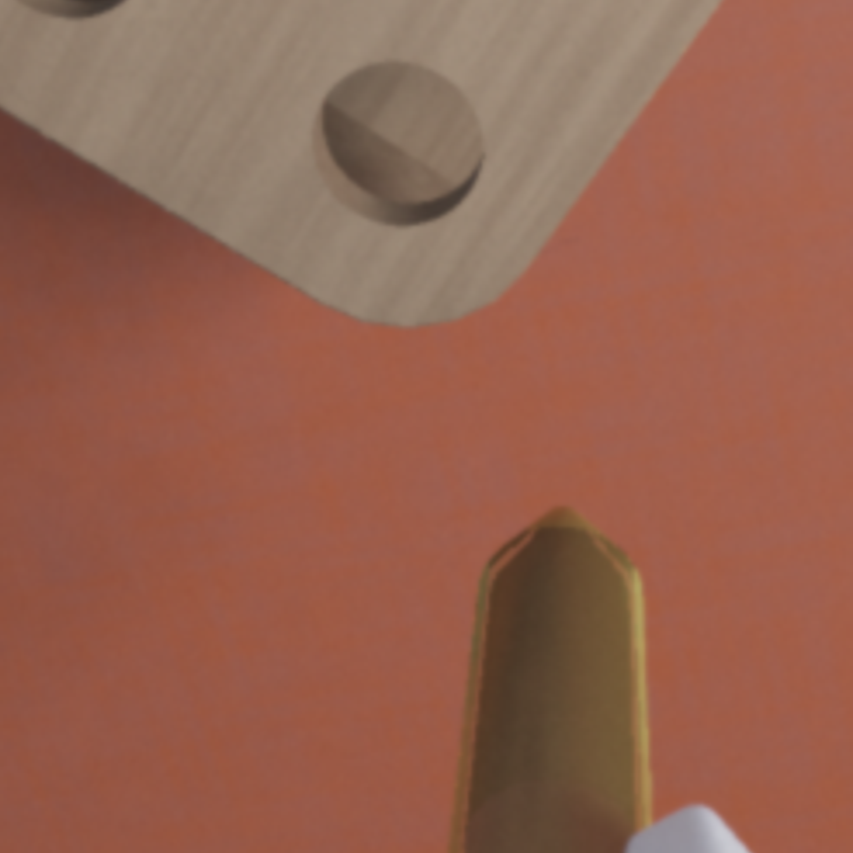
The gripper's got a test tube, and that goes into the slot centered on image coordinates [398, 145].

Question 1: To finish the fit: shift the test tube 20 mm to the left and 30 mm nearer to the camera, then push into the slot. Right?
Yes. It's already straight, so go ahead.

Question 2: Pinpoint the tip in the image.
(562, 522)

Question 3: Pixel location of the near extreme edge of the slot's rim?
(407, 62)

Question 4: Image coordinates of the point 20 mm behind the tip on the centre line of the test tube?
(558, 646)

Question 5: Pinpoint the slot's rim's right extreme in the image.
(482, 159)

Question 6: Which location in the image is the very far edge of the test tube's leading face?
(559, 538)

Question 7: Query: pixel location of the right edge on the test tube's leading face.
(581, 525)

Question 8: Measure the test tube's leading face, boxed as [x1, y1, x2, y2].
[543, 505, 581, 539]

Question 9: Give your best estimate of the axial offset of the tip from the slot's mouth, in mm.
10

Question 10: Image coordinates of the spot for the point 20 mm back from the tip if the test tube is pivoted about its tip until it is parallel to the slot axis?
(558, 646)
